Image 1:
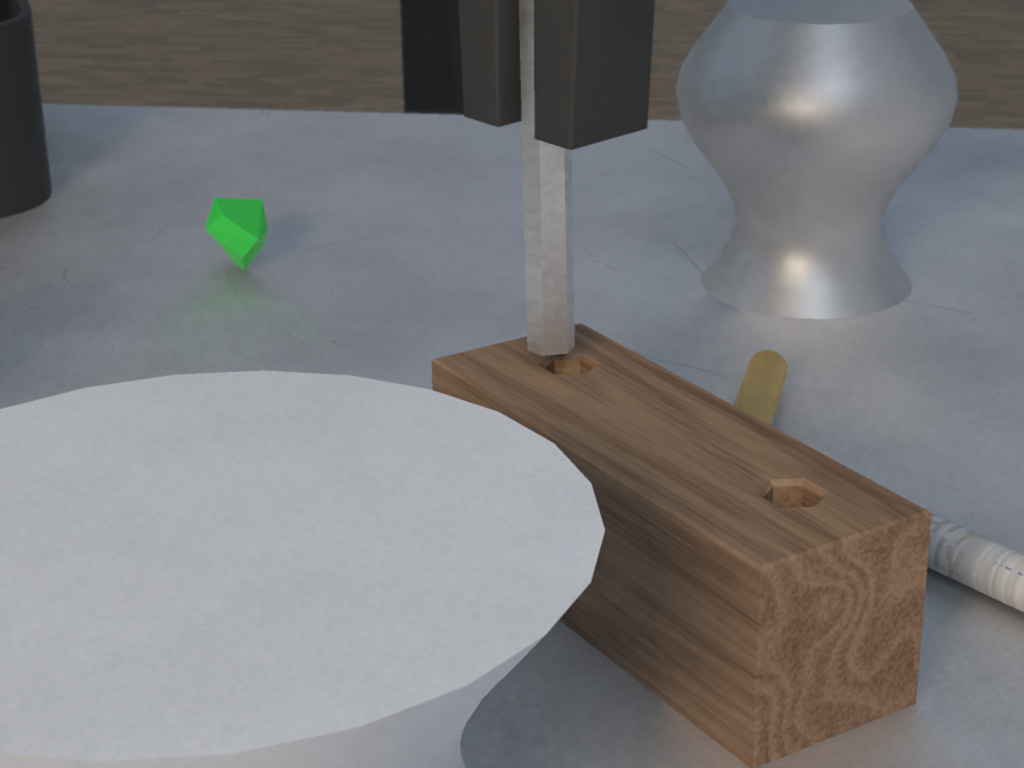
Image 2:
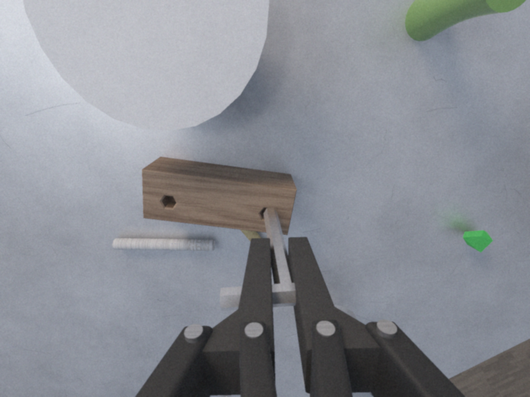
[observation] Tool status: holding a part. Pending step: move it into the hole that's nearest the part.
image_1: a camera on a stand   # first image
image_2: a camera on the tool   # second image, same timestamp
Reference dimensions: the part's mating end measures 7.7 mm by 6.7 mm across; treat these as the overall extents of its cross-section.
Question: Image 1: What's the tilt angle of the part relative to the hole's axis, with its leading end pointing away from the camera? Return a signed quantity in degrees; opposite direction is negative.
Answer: -3
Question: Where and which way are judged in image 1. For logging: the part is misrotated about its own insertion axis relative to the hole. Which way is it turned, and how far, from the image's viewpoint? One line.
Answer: counterclockwise 10 degrees
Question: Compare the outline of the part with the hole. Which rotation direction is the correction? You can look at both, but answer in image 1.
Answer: Clockwise
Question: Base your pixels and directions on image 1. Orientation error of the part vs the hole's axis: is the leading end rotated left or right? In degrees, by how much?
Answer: Right, 1°
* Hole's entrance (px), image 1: [568, 363]
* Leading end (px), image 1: [551, 350]
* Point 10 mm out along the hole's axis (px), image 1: [568, 304]
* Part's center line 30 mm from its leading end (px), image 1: [547, 165]
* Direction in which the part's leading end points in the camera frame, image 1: [0.03, 0.94, 0.35]
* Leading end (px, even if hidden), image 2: [270, 212]
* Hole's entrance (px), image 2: [266, 214]
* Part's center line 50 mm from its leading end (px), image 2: [281, 269]
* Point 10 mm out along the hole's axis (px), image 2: [267, 222]
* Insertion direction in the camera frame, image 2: [-0.02, -0.39, 0.92]
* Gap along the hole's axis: 2 mm
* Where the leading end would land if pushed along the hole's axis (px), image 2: [270, 211]
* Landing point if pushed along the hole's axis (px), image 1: [551, 363]
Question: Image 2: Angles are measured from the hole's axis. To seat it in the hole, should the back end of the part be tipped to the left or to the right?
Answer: left
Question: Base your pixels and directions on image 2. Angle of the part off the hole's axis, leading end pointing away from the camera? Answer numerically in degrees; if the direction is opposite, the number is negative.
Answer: -1
